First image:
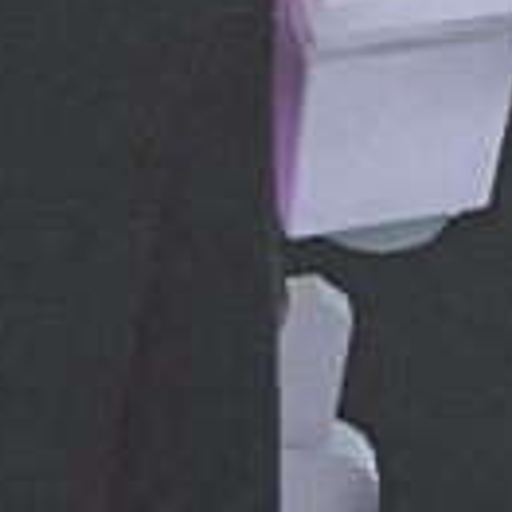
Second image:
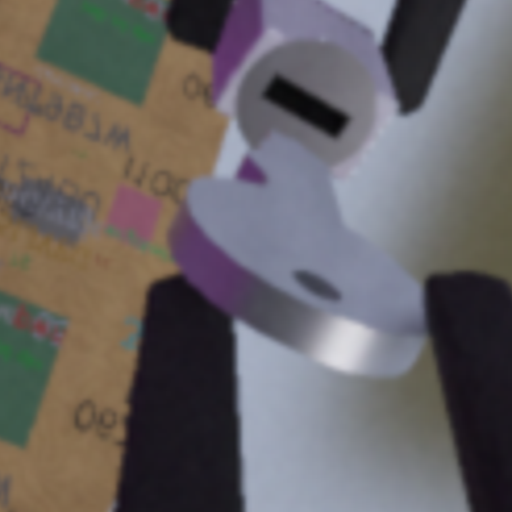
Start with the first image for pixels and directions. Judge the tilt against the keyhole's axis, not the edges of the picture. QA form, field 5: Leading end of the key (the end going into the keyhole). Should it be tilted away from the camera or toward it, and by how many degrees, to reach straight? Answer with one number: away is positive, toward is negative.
-5°
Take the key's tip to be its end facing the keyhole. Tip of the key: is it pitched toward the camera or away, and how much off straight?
Away, 5°
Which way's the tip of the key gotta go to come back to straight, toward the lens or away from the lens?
Toward
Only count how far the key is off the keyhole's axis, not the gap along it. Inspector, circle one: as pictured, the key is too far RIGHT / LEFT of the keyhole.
Left
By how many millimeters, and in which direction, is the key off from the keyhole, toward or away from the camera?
1 mm toward the camera
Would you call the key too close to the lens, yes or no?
Yes
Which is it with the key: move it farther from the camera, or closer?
Move it farther from the camera, 1 mm.
